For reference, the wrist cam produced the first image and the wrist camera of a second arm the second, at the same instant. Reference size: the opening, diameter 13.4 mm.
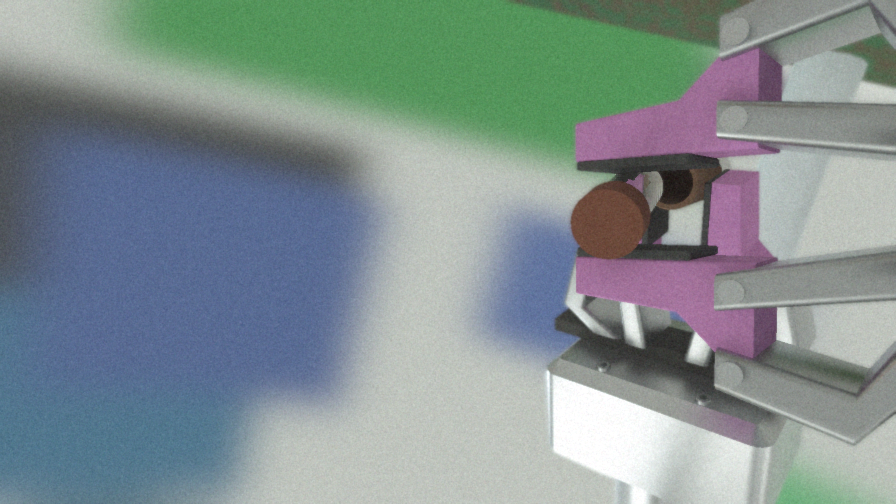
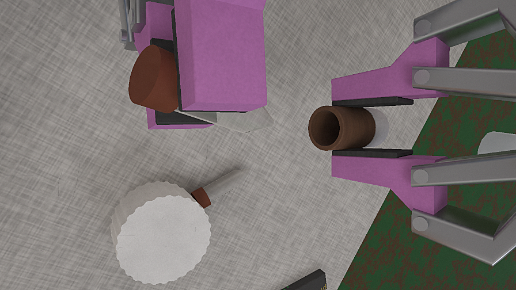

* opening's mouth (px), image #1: [670, 182]
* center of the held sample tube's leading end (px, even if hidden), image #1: [645, 177]
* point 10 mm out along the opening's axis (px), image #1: [657, 186]
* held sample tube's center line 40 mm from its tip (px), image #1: [612, 217]
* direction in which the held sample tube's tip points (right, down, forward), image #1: [0.46, -0.31, 0.83]
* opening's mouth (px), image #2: [324, 128]
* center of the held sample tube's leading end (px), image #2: [270, 122]
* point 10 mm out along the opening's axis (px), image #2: [306, 128]
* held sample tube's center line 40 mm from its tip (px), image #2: [165, 82]
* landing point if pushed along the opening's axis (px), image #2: [316, 123]
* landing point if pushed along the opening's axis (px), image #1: [678, 170]
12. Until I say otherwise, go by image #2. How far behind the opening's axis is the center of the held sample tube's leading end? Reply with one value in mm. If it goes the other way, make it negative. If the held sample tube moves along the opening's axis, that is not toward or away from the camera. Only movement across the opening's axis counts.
4.0
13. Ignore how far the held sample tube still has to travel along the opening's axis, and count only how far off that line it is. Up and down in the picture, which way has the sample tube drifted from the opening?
Up
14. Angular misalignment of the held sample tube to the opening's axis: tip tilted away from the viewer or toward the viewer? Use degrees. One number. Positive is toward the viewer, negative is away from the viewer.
-5
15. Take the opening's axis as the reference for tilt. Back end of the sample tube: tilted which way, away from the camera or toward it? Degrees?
Toward the camera, 5°
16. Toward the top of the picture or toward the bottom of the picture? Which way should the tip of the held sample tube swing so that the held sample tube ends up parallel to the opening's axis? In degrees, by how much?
up, 14°
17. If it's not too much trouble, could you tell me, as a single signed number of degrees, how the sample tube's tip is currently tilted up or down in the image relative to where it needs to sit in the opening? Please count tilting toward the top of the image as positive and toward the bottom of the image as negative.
-14°
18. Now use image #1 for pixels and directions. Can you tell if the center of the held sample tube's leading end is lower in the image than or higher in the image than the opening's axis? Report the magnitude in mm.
higher, 3.1 mm
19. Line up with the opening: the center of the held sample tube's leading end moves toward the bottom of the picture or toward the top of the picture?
down
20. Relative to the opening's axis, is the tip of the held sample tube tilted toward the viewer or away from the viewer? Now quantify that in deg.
away, 12°
